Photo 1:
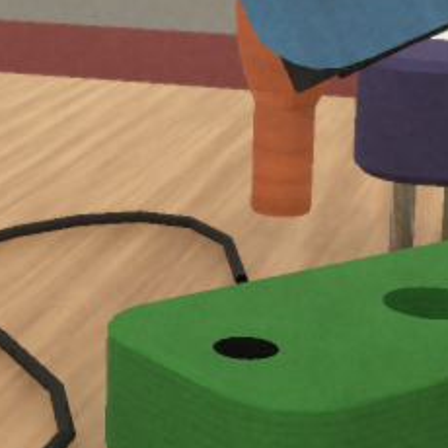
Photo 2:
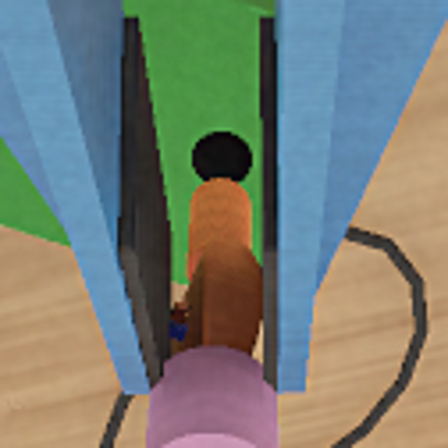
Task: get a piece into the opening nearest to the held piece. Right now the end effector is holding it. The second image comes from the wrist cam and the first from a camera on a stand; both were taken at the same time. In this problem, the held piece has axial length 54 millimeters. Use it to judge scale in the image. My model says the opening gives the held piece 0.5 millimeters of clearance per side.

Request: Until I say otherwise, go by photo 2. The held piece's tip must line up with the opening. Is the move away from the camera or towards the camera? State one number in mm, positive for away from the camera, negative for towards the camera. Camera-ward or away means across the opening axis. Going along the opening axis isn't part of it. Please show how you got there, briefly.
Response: Photo 2: tip at (220, 203), opening at (222, 159)
Photo 1: tip at (280, 209), opening at (245, 348)
Let g be the gap along the axis, d the offset away from photo 2's camera, and s the offset to the right in photo 2
s ≈ 0.0 mm
In photo 2 it looks 5.6 mm out along the axis: 0.48 g + 0.88 d = 5.6
In photo 1 it looks 17.7 mm out along the axis: 0.94 g + 0.18 d - 0.29 s = 17.7
Solving: g = 19.7 mm, d = -4.4 mm
Answer: 4.4
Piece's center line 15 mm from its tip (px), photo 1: (285, 94)
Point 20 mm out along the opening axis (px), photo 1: (251, 201)
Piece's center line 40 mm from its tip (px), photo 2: (213, 397)
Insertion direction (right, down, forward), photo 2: [-0.02, -0.70, 0.71]
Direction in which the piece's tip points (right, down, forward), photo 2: [-0.02, -0.70, 0.71]
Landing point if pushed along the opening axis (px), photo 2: (223, 130)
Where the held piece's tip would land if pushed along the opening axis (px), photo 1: (274, 355)
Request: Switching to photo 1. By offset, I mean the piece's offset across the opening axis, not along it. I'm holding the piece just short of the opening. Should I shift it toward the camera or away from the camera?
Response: I should shift it away from the camera.
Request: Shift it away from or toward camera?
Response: Away
